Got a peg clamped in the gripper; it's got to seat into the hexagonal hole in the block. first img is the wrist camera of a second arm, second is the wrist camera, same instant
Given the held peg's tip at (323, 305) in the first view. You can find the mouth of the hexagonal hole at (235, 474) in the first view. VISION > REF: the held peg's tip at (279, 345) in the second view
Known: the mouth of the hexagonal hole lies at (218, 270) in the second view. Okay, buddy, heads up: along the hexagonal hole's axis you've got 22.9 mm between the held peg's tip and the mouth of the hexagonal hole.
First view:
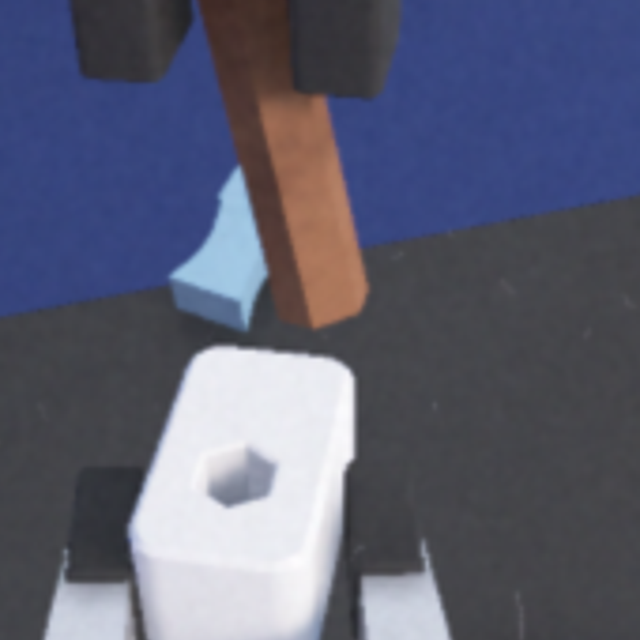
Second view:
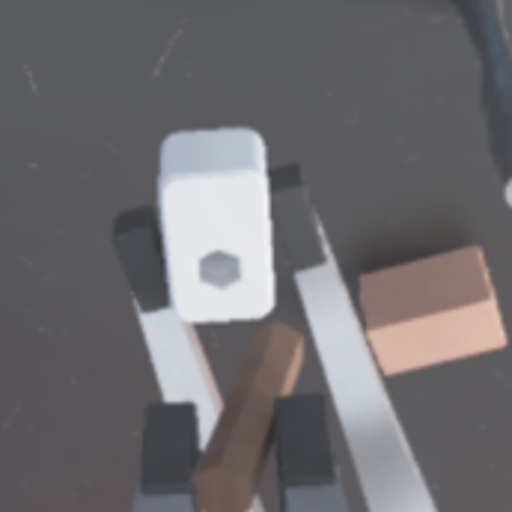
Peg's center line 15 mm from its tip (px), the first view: (286, 149)
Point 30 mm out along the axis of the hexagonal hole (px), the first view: (215, 234)
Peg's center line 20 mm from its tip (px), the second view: (254, 409)
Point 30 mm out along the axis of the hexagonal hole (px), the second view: (220, 379)
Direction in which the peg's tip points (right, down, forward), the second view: [0.20, -0.37, 0.91]
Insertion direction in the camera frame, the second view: [-0.04, -0.54, 0.84]
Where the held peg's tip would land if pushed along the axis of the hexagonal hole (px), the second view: (271, 265)
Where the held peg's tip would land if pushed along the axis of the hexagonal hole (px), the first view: (328, 483)
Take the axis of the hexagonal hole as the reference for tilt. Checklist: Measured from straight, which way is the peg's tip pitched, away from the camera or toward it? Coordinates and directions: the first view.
The tip is pitched 14° toward the camera.
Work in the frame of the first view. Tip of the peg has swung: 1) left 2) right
2
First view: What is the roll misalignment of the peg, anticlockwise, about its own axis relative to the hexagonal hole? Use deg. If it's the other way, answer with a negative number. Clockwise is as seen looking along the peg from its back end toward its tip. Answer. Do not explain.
-1
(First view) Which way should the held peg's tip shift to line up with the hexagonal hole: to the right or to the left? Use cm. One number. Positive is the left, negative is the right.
+0.9
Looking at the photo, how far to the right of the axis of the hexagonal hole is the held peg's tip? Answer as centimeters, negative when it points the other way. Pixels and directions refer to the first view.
+0.9
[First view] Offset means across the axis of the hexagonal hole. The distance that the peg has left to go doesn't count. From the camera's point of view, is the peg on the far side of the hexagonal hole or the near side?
The near side
